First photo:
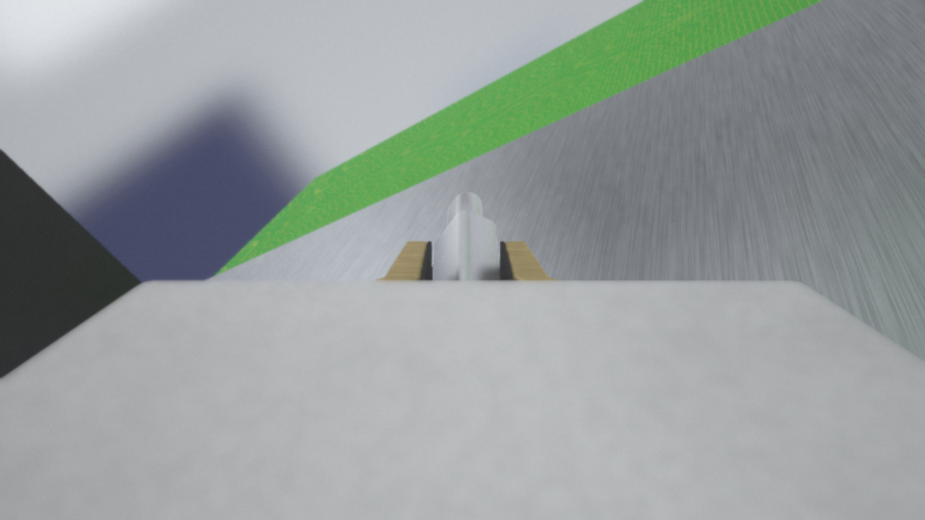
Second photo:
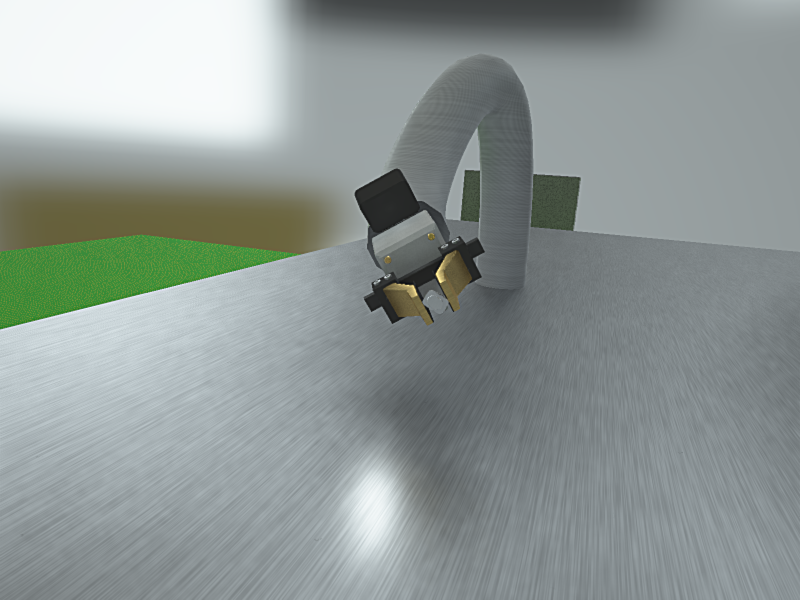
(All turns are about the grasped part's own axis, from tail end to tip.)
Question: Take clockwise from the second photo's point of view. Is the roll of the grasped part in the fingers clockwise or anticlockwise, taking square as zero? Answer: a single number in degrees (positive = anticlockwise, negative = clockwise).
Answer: 31
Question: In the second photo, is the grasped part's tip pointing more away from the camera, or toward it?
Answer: Toward
